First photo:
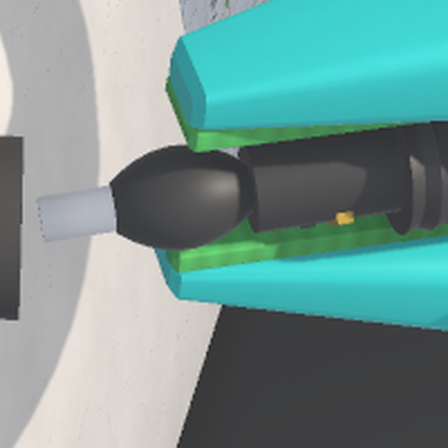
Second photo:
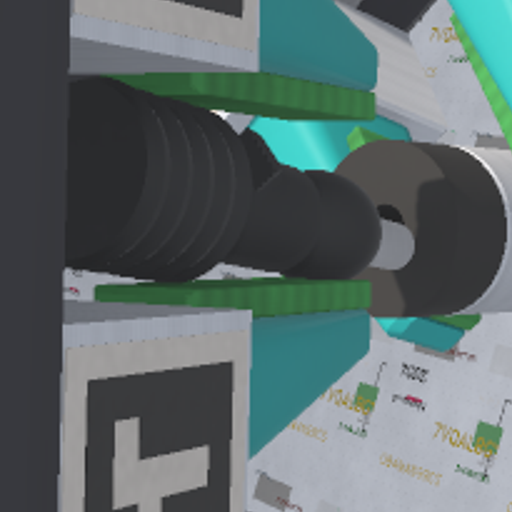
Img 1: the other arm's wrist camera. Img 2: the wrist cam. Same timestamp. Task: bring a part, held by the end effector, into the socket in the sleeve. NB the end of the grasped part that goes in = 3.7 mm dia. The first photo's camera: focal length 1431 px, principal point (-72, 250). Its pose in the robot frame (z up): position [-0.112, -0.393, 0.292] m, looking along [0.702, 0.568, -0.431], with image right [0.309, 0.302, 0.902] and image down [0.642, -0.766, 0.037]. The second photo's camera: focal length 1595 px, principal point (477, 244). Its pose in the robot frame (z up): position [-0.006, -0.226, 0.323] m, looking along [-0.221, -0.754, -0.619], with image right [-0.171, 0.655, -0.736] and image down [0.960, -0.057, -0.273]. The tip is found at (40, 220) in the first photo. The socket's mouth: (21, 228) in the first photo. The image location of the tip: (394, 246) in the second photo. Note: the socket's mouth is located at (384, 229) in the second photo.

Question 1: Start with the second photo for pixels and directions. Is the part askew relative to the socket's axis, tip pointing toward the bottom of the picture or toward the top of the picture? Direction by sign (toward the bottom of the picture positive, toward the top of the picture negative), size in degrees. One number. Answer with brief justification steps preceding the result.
Tip at (394, 246)
30 mm back along its center line: (152, 188)
If it were straight, that would be at (99, 245)
The difference has a component of 57.5 px toward the top of the picture
At about 16.19 px/mm, that's 57.5 / 16.19 = 3.6 mm
Its back end leans asin(3.6 / 30) = 7° that way, so its tip points toward the bottom of the picture
Final answer: 7
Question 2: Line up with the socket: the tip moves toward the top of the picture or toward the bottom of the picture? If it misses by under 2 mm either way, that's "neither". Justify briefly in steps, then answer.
Tip at (394, 246), socket at (384, 229)
Gap along the axis ≈ 1.5 mm
Pushed straight in, it lands at (406, 246)
Its miss has a component of 17.6 px toward the bottom of the picture
Scale that way ≈ 12.66 px/mm
Offset = 17.6 / 12.66 = 1.4 mm
Final answer: neither
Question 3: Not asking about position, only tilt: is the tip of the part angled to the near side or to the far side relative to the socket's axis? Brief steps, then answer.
If it were straight, the part would be seen about 38° from end-on
It's seen about 31° from end-on
Its back end leans 38 - 31 = 7° to the near side, so its tip points to the far side
Final answer: Far side
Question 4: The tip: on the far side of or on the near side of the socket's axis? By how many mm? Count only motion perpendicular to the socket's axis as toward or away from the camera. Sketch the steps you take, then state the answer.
The second photo: tip at (394, 246), socket at (384, 229)
The first photo: tip at (40, 220), socket at (21, 228)
Let g be the gap along the axis, d the offset away from the second photo's camera, and s the offset downward in the second photo
s ≈ 1.4 mm
In the second photo it looks -0.8 mm out along the axis: 0.62 g + 0.79 d - 0.01 s = -0.8
In the first photo it looks 1.5 mm out along the axis: 1.0 g = 1.5
Solving: g = 1.5 mm, d = -2.2 mm
Final answer: Near side, 2.2 mm
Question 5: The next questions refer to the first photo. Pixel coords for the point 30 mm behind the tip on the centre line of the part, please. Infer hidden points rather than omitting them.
(421, 158)
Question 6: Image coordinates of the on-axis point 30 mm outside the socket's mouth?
(415, 237)
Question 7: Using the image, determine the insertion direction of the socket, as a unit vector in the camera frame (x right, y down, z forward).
[-1.00, -0.02, 0.07]
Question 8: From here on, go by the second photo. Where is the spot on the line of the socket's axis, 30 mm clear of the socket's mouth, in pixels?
(93, 223)
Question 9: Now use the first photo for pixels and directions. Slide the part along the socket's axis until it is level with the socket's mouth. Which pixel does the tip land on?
(21, 219)
